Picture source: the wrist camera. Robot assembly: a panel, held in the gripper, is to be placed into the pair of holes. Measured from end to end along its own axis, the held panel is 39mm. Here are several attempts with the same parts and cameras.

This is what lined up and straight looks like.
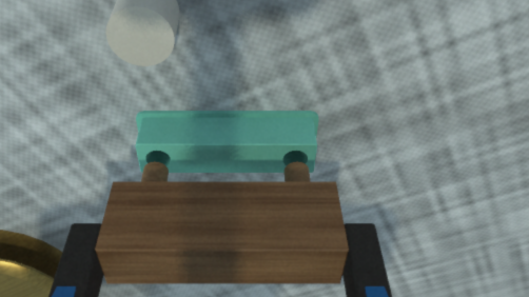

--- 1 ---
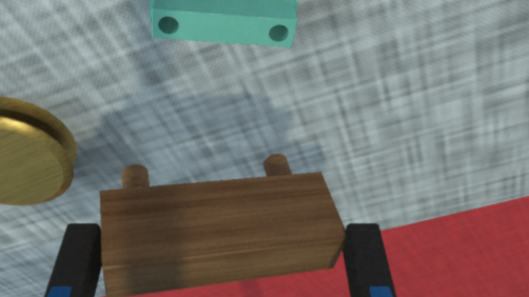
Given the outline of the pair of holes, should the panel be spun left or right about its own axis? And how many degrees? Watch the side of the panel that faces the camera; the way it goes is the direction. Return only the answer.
Left, 1 deg

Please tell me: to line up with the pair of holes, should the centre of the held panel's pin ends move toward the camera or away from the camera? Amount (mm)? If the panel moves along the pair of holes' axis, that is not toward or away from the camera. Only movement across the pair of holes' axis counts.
Toward, 5.8 mm

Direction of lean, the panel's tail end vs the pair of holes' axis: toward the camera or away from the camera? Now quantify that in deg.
Away, 1 deg
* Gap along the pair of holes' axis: 73.9 mm

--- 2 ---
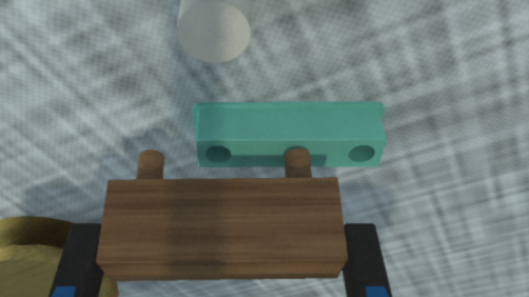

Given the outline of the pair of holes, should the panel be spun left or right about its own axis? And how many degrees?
0 deg

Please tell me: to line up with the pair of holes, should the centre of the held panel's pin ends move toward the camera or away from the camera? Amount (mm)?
Away, 1.9 mm

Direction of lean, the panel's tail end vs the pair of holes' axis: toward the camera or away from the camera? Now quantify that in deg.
Away, 10 deg
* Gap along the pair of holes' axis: 1.0 mm

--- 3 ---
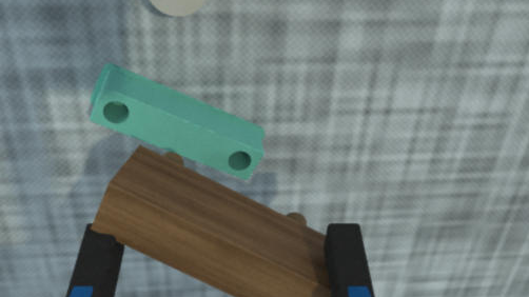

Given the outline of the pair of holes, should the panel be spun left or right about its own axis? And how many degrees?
Right, 3 deg

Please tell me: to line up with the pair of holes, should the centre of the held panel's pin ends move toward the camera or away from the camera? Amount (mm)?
Toward, 14.8 mm

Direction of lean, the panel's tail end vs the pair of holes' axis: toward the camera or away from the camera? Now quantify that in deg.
Toward, 9 deg
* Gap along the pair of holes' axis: 14.3 mm
